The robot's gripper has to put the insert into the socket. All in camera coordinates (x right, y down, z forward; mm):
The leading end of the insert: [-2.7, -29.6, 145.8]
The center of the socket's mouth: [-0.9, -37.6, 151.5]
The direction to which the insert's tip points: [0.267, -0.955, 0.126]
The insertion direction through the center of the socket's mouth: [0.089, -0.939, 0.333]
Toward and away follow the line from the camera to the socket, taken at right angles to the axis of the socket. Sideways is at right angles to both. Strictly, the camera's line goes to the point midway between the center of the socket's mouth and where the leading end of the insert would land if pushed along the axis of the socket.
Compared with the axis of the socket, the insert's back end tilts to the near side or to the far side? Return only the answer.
far side
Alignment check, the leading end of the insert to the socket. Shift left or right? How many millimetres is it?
right, 1 mm
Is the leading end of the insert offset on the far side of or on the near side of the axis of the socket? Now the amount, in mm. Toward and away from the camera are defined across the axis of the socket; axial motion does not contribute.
near side, 3 mm
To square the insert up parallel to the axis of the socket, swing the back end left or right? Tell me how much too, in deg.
right, 10°
